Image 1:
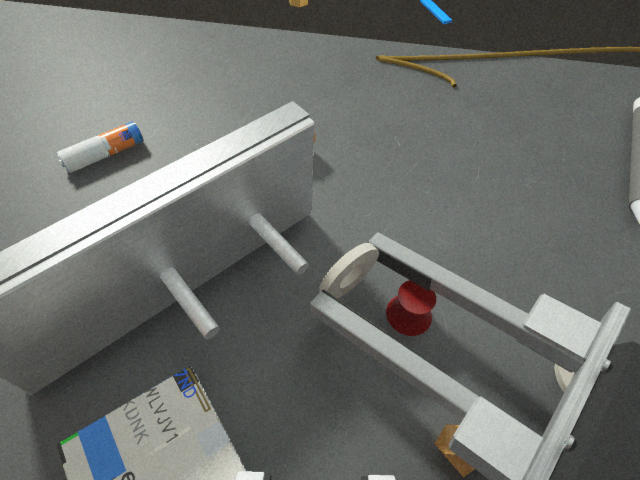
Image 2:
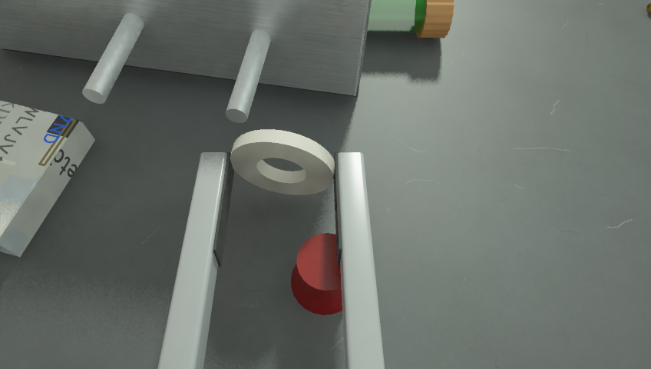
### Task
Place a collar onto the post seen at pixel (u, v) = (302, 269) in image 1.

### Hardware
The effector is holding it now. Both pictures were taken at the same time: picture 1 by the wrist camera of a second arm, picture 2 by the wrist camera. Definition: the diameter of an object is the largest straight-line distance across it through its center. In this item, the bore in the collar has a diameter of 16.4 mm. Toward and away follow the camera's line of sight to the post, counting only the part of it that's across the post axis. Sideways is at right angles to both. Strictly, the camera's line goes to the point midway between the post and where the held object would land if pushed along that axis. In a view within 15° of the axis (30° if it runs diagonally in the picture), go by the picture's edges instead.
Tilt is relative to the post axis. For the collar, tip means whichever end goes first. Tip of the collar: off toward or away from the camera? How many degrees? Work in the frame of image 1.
Toward, 2°

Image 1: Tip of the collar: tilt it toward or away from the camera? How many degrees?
Away, 2°

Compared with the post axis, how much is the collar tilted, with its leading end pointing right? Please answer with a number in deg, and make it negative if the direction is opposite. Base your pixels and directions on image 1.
1

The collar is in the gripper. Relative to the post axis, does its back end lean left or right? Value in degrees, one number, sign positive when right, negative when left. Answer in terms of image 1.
-1

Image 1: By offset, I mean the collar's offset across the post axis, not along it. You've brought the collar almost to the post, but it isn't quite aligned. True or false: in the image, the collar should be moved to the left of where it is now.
True

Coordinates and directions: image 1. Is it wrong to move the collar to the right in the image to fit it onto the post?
Yes

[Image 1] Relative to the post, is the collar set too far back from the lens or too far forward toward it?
Too far back from the lens, 11.9 mm.
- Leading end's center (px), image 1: (346, 268)
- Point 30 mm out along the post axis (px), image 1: (346, 314)
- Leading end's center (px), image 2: (284, 158)
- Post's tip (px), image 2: (236, 116)
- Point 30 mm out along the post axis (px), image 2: (211, 194)
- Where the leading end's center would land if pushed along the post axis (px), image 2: (290, 132)
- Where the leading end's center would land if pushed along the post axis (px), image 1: (331, 254)
